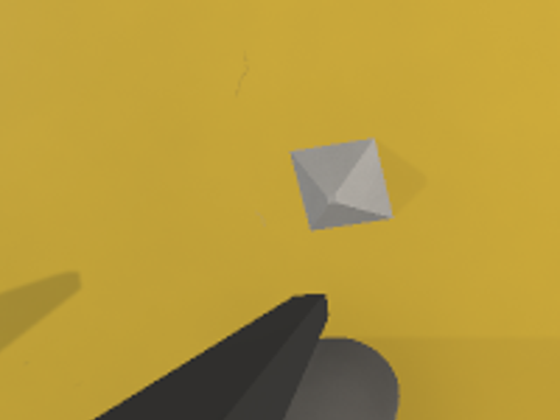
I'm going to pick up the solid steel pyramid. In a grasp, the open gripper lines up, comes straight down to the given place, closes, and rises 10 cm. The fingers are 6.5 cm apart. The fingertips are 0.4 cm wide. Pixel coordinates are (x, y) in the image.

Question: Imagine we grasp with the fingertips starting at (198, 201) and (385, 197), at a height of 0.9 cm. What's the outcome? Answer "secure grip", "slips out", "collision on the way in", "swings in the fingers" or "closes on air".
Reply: slips out
